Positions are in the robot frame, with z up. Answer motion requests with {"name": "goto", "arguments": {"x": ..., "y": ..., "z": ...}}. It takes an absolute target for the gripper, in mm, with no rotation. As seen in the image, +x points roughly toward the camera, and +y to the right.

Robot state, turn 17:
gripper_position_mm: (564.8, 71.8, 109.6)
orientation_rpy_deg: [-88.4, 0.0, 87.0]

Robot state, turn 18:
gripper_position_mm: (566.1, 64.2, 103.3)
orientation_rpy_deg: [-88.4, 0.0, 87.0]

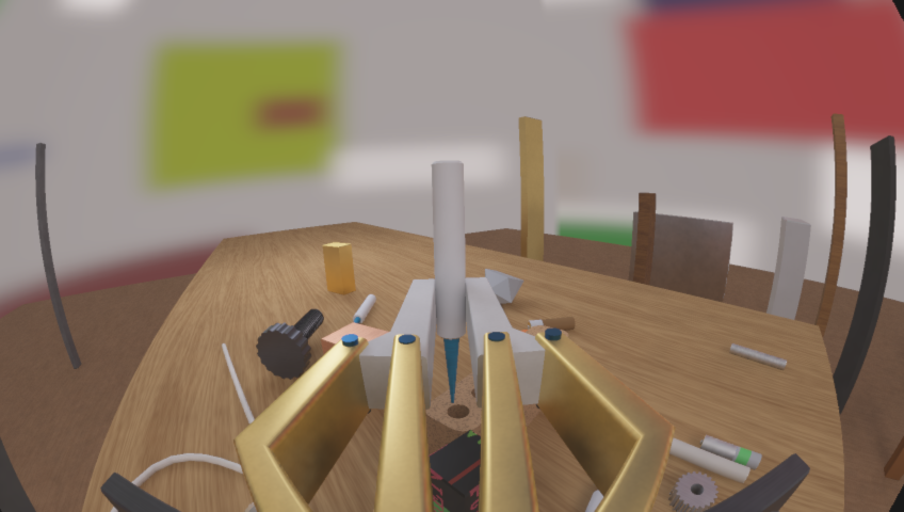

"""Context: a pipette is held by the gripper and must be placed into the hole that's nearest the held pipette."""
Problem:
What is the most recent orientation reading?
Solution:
[-88.4, 0.0, 87.0]
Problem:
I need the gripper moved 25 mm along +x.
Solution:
{"name": "goto", "arguments": {"x": 591.1, "y": 64.2, "z": 103.3}}
